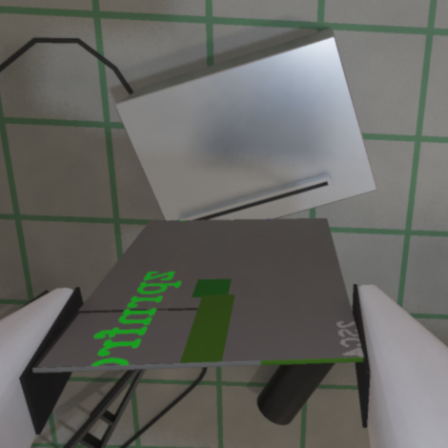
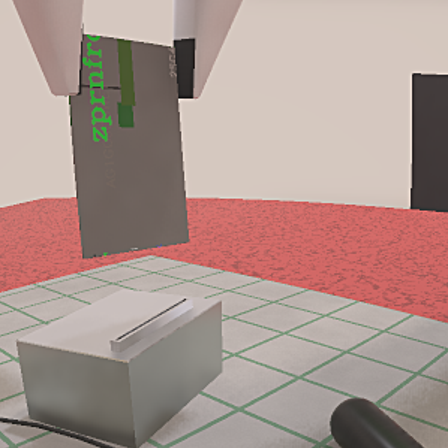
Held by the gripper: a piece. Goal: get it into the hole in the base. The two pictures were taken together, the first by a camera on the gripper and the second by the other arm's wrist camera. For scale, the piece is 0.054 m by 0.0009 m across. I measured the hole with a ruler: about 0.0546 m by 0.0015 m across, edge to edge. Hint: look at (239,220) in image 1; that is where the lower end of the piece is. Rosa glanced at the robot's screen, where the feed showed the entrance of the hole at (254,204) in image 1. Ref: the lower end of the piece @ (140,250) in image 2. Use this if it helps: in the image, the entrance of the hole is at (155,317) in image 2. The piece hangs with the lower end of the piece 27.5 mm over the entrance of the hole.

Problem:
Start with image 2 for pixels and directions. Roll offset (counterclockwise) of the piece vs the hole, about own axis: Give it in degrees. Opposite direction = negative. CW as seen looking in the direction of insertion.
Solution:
-17.2
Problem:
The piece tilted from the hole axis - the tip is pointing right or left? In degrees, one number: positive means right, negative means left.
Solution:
1.5
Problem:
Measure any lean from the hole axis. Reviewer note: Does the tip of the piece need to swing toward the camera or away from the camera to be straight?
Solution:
The tip needs to swing 7.0° away from the camera.
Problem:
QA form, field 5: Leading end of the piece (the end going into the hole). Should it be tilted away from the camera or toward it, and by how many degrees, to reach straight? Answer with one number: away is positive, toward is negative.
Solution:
7.0°
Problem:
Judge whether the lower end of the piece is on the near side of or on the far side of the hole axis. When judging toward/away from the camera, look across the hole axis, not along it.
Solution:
Far side
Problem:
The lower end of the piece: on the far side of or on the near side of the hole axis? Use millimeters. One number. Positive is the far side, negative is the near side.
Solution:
3.0
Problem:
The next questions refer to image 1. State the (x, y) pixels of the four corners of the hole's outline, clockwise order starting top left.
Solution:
(183,222), (325,181), (326,185), (185,226)
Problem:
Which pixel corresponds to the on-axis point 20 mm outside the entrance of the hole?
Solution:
(247,226)
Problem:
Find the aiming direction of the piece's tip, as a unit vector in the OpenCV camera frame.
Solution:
[-0.07, -0.28, 0.96]
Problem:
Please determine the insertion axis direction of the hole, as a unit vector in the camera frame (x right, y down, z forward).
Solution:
[-0.02, -0.38, 0.92]
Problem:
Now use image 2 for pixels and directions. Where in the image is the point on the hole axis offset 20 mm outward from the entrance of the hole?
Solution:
(152,269)
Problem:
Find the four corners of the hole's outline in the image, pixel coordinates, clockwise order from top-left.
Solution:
(116,338), (184,298), (187,299), (119,339)
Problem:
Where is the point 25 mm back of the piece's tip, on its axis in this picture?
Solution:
(134,187)
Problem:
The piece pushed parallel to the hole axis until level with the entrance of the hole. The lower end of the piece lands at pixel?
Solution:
(144,315)
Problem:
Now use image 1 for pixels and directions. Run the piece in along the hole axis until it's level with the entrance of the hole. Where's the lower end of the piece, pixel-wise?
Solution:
(249,190)
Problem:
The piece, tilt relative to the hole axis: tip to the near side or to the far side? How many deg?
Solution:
7.0 degrees to the far side
